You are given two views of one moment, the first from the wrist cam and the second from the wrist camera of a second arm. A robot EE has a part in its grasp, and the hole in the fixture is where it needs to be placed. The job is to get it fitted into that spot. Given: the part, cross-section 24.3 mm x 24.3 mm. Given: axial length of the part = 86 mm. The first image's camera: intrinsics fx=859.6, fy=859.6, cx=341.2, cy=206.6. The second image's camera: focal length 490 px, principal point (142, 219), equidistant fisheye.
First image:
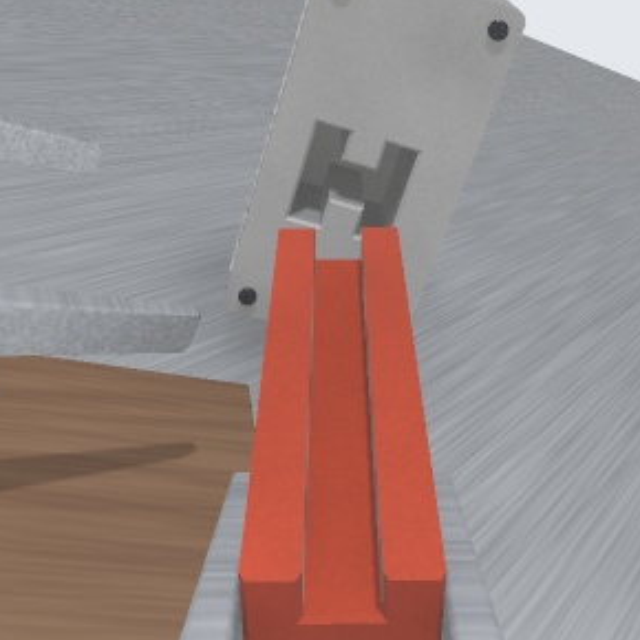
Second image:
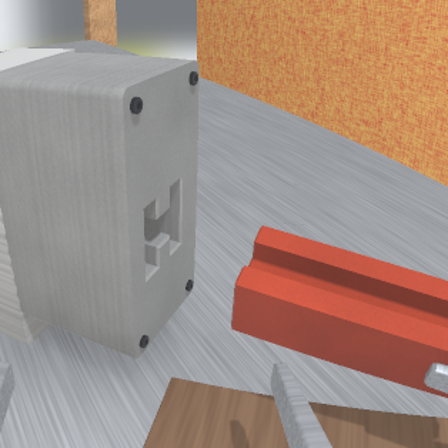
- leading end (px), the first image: (338, 276)
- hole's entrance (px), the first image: (352, 185)
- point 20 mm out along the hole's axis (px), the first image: (353, 218)
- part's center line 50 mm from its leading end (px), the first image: (340, 440)
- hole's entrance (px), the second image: (164, 228)
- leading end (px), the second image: (245, 277)
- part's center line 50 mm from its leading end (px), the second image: (397, 325)
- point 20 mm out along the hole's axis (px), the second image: (222, 242)
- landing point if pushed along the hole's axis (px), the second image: (164, 255)
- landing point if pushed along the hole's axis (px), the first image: (338, 223)

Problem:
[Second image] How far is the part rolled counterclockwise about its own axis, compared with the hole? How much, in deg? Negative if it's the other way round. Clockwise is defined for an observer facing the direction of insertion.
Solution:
17

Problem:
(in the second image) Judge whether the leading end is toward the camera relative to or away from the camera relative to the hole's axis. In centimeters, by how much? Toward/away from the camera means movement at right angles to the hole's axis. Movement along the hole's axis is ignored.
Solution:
away, 0.57 cm

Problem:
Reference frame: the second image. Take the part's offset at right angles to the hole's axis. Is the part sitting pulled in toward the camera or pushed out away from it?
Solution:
Pushed out away from the camera, 5.7 mm.

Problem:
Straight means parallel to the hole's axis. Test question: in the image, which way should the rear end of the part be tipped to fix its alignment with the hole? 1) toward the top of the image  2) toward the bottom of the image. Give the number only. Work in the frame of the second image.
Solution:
1

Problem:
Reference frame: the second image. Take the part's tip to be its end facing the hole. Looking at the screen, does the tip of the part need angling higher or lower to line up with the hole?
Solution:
Lower

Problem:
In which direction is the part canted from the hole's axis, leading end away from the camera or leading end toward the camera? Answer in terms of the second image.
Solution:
toward

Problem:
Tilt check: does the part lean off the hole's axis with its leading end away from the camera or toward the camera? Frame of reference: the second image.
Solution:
toward

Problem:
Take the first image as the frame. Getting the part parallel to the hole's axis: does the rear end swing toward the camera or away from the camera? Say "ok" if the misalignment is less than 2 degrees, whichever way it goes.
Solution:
toward

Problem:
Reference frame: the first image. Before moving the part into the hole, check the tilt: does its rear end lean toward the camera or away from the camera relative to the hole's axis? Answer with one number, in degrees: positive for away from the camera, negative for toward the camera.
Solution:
5
